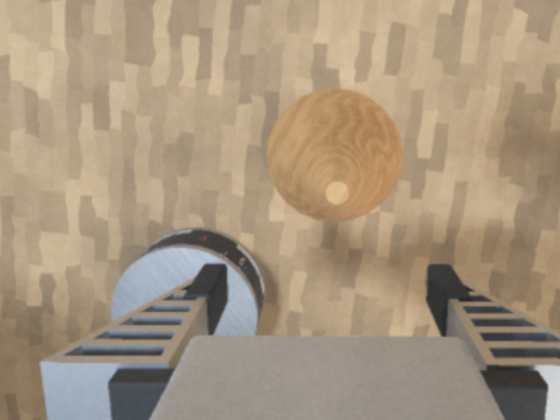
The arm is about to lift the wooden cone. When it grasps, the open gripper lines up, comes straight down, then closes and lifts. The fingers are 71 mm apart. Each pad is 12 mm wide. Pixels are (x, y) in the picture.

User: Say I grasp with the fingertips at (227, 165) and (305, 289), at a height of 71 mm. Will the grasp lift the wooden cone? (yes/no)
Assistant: no
